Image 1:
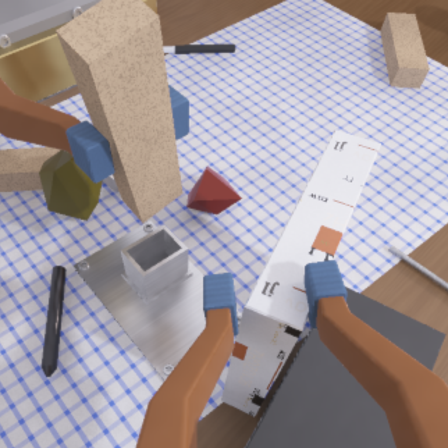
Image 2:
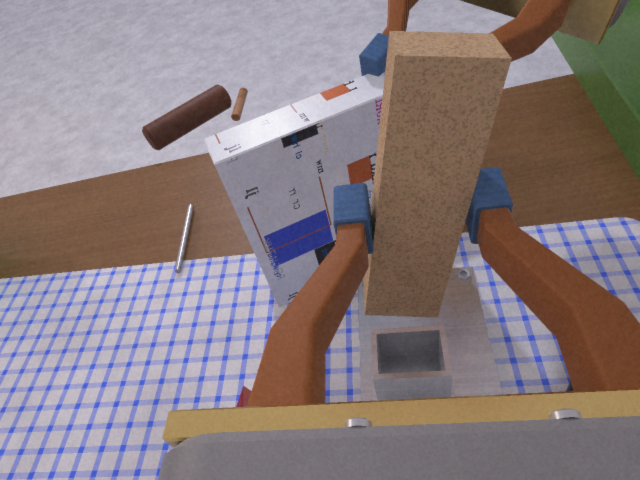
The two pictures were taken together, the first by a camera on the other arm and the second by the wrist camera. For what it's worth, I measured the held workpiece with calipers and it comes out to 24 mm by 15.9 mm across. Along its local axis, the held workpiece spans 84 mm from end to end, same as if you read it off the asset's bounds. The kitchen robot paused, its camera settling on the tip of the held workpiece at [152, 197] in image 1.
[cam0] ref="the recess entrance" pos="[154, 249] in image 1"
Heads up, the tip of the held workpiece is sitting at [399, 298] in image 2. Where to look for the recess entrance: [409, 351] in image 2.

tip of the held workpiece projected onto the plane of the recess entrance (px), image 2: [404, 350]
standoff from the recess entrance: 38.0 mm
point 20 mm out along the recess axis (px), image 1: [151, 225]
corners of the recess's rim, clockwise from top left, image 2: [376, 334], [439, 329], [445, 370], [378, 373]
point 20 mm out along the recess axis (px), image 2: [407, 326]
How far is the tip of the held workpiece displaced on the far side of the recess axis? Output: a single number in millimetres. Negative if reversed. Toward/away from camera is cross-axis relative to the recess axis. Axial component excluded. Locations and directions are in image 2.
0.4
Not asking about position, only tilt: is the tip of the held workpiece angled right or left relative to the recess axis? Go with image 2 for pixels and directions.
left
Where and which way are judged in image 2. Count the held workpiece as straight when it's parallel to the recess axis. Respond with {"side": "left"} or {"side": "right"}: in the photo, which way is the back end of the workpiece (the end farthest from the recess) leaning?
{"side": "right"}
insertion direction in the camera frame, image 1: [0.00, 0.46, 0.89]
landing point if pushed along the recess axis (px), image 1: [157, 248]
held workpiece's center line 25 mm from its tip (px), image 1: [143, 163]
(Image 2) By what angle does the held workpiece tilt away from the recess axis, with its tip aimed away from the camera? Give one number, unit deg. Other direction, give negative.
-7.7
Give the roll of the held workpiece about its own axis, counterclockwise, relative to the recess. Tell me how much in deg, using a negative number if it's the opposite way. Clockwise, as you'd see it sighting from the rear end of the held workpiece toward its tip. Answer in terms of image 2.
0.3
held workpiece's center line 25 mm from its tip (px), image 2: [409, 243]
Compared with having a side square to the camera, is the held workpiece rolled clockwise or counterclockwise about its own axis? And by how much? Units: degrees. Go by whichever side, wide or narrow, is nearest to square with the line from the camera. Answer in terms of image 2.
counterclockwise, 13.1 deg
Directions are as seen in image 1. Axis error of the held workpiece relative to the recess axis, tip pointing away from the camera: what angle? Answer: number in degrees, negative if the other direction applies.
11.9
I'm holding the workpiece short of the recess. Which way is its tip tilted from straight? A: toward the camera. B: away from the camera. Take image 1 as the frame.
B
